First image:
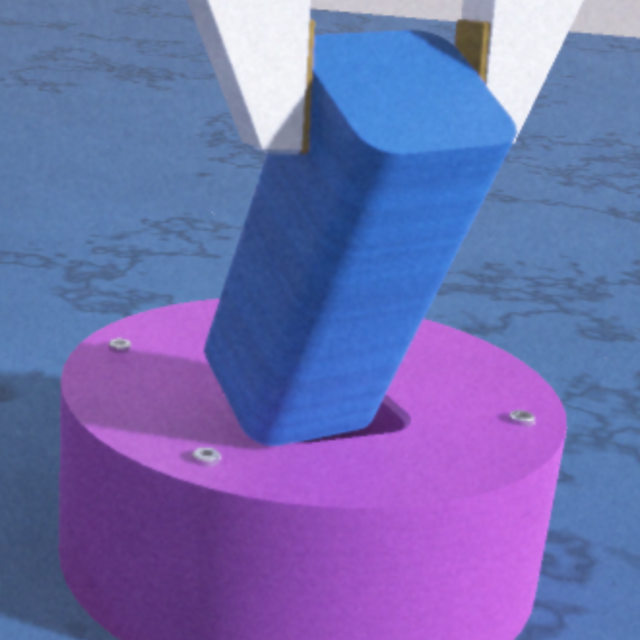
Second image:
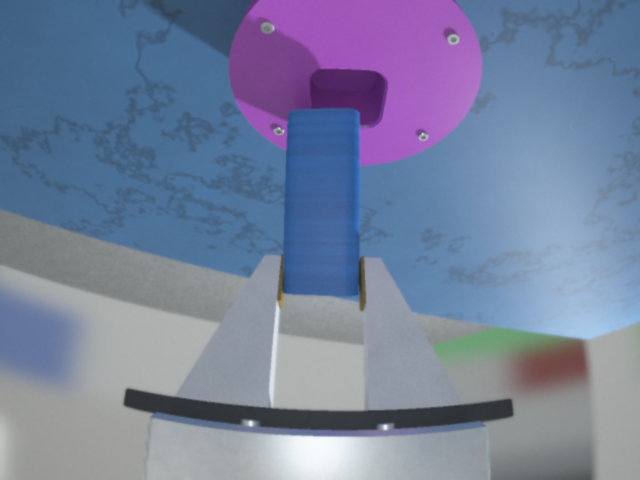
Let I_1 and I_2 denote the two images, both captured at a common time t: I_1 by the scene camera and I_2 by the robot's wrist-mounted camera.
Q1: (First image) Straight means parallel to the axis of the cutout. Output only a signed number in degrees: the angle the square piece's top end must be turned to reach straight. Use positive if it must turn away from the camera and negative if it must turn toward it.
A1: 24

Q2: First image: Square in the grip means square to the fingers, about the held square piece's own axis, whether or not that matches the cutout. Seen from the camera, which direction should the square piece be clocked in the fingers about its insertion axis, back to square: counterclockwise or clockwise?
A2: clockwise

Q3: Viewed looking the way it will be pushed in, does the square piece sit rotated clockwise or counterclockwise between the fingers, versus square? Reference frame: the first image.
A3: counterclockwise

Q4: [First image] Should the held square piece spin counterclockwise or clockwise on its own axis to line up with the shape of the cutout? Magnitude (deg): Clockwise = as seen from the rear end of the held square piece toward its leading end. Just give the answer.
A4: clockwise, 6°

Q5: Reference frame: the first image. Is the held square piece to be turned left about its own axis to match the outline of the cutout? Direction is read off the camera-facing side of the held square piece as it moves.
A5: yes

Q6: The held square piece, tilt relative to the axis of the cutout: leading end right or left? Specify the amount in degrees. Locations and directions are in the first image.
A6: left, 12°

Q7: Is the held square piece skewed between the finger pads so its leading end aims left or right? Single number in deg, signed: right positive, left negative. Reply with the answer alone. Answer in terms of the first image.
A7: -1

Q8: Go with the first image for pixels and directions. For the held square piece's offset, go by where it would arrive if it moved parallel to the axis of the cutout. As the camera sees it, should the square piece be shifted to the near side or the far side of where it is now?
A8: the far side

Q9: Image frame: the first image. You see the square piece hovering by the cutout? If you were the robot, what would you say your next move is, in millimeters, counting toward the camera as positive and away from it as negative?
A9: -8 mm
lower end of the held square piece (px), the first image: [289, 380]
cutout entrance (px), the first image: [313, 402]
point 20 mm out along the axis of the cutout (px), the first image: [324, 294]
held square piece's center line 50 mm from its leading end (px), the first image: [384, 148]
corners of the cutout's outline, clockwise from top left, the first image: [215, 378], [348, 365], [418, 426], [273, 444]
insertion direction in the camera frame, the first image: [-0.07, 0.92, 0.39]
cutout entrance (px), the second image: [346, 100]
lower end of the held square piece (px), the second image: [325, 121]
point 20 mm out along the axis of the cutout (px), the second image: [347, 138]
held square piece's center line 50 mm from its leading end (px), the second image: [323, 261]
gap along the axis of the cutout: 7 mm
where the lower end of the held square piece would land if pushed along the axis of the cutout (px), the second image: [325, 109]
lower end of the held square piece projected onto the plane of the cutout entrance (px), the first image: [285, 418]

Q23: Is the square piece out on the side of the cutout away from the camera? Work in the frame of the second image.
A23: Yes
